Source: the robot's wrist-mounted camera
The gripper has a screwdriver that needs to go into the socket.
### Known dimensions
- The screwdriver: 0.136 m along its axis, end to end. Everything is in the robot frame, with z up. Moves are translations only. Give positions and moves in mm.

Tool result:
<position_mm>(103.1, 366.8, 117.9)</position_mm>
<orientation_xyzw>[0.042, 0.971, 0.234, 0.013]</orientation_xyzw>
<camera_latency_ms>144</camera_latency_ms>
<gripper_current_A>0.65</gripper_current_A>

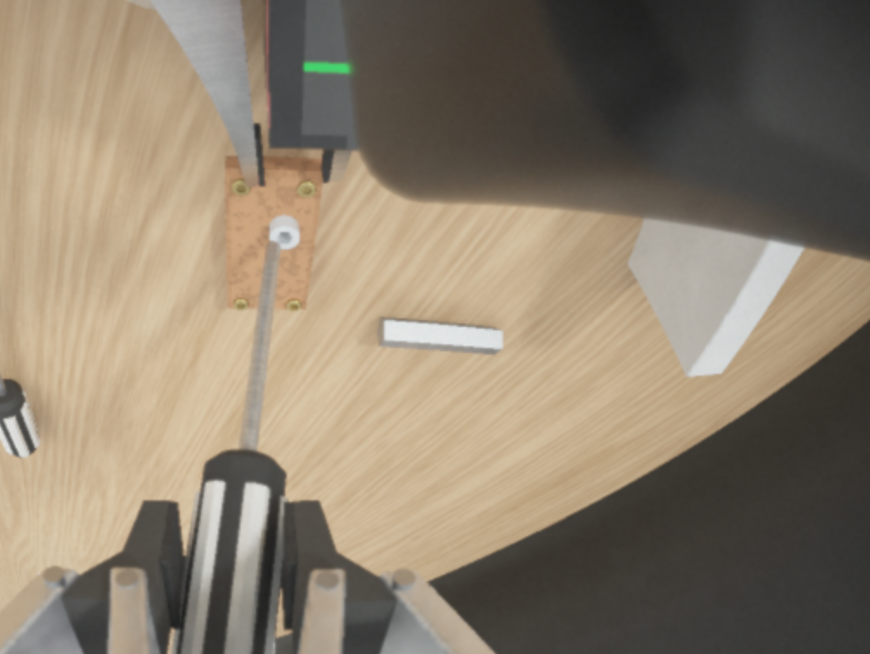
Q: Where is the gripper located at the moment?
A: (103.1, 366.8, 117.9)

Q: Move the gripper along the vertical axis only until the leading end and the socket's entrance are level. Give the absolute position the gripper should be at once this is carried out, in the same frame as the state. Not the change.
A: (103.1, 366.8, 114.6)
